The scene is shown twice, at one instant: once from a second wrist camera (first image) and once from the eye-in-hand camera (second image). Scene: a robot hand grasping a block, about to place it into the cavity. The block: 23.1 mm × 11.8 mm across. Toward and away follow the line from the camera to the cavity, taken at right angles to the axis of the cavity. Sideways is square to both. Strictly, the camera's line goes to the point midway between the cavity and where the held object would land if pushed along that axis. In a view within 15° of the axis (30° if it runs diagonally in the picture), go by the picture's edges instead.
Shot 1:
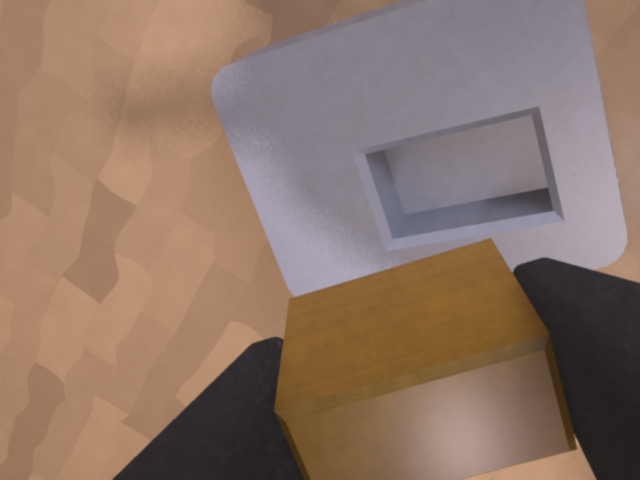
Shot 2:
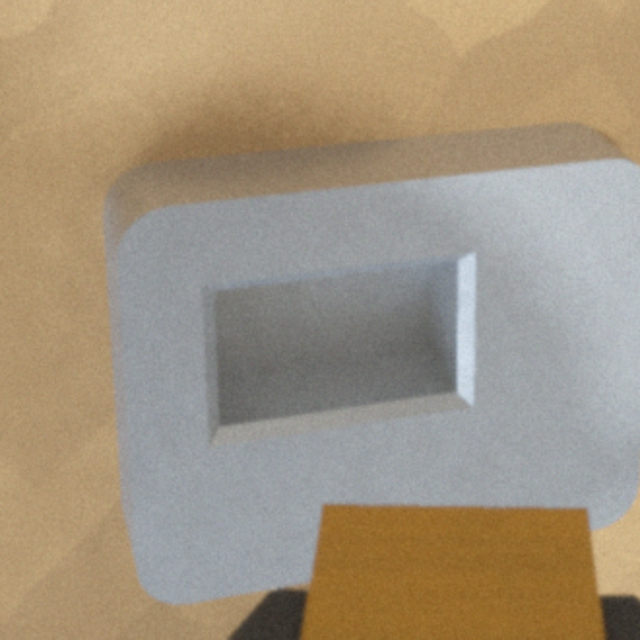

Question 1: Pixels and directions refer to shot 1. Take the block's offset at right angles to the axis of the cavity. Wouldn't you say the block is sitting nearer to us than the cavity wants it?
Yes
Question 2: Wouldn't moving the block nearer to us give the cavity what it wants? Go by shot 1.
No
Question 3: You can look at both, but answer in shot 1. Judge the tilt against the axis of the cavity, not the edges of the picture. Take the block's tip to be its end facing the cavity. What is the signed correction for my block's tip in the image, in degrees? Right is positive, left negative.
15°
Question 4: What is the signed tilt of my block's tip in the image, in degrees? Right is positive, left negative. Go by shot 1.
-15°
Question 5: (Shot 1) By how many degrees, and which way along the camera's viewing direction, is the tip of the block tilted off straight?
11° away from the camera
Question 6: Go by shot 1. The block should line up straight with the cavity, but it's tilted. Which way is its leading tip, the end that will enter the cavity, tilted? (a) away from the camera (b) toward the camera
a
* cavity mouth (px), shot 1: (455, 185)
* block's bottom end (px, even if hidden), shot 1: (402, 310)
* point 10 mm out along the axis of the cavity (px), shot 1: (446, 210)
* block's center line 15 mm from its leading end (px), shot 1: (418, 386)
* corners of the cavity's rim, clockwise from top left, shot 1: (362, 157), (531, 117), (553, 214), (390, 242)
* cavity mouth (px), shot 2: (343, 349)
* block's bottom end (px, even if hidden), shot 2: (454, 558)
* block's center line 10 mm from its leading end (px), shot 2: (453, 629)
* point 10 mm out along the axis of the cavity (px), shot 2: (366, 390)
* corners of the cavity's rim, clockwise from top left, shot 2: (216, 296), (462, 265), (461, 397), (221, 433)
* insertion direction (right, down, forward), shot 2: [-0.31, -0.30, 0.90]
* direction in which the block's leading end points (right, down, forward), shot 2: [0.01, -0.32, 0.95]
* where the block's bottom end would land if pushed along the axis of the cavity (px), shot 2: (343, 358)
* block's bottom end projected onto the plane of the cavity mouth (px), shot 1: (453, 178)
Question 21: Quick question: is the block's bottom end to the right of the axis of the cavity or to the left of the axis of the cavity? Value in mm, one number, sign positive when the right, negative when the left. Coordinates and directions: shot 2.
-0.6
